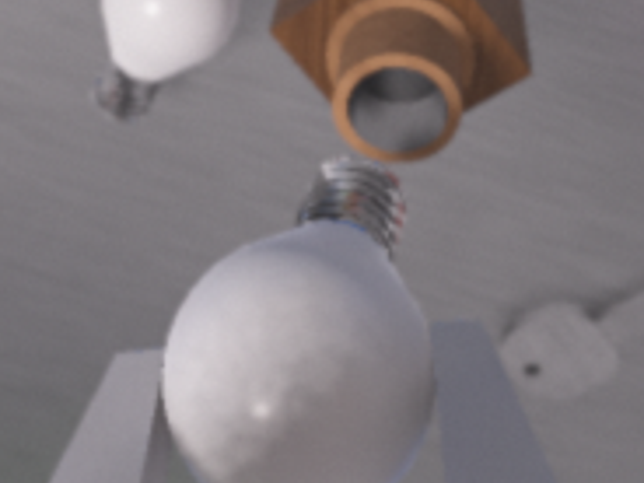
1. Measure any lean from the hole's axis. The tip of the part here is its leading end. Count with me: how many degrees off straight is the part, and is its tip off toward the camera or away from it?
2 degrees, toward the camera.
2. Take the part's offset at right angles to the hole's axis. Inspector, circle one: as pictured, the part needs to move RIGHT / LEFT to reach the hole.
Right
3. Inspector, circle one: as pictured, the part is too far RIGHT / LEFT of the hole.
Left
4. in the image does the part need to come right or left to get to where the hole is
right
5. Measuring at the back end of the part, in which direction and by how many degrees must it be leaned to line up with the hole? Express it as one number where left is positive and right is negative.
-8°
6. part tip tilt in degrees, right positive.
8
